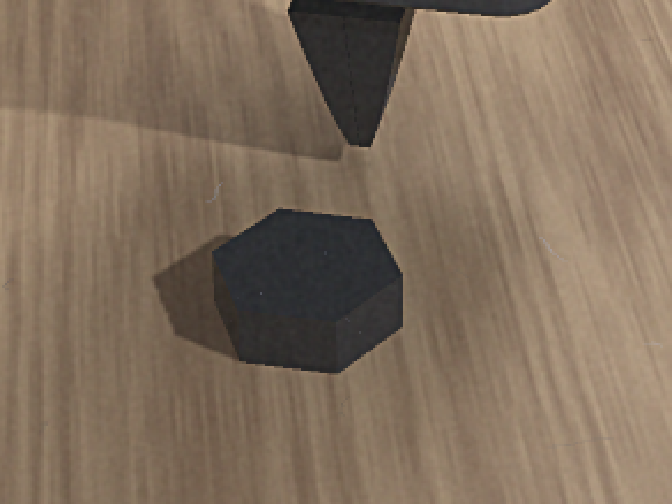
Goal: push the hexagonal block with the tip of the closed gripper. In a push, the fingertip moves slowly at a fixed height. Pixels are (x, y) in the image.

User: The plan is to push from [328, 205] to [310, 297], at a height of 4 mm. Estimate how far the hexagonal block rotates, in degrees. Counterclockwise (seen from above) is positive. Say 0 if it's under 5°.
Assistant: 0

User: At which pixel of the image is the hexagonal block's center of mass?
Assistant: [307, 289]

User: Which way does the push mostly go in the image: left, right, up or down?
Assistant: down
